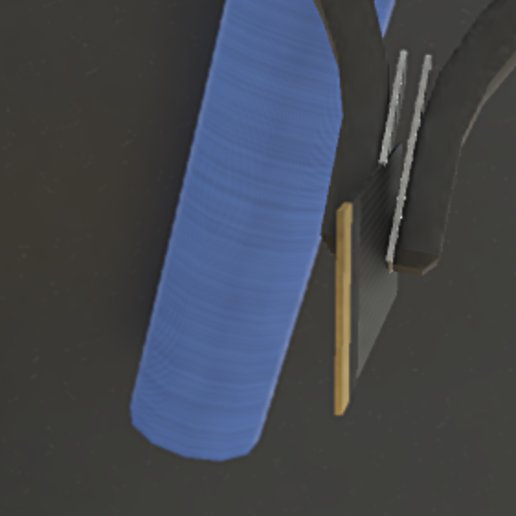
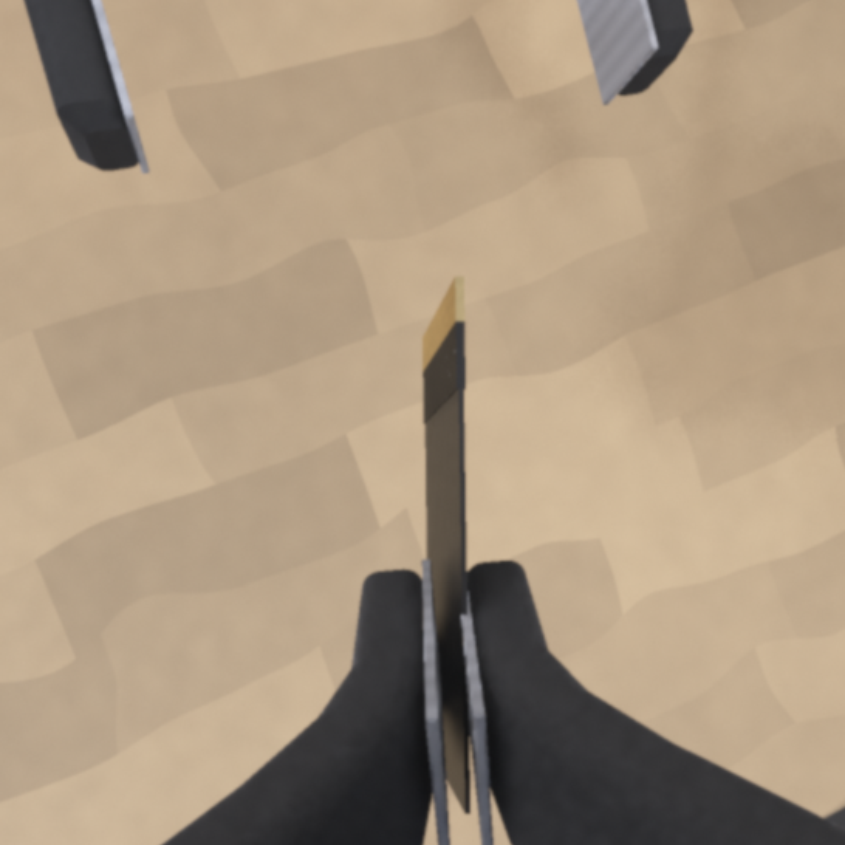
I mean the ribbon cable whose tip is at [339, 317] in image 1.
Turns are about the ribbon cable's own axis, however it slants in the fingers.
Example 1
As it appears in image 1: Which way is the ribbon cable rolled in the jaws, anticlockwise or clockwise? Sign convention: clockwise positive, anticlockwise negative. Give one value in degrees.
-8
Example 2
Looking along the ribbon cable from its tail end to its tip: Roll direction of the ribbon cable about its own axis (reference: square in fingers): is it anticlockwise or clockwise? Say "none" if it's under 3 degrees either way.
clockwise
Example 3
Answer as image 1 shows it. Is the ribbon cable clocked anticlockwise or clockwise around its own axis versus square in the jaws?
anticlockwise
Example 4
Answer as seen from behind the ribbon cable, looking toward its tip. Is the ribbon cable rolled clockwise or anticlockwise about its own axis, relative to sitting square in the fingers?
clockwise
